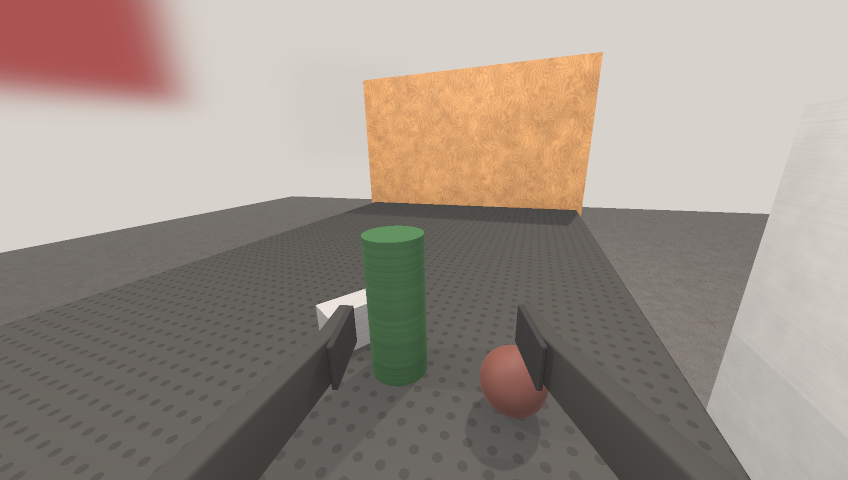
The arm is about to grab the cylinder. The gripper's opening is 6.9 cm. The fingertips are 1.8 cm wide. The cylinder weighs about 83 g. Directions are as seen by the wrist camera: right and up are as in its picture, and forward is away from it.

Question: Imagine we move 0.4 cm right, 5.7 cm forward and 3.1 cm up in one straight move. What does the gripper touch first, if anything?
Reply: The cylinder

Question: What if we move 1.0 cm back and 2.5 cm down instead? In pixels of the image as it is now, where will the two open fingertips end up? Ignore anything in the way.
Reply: (349, 393) and (524, 394)

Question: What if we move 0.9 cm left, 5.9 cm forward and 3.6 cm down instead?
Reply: (363, 353) and (472, 353)
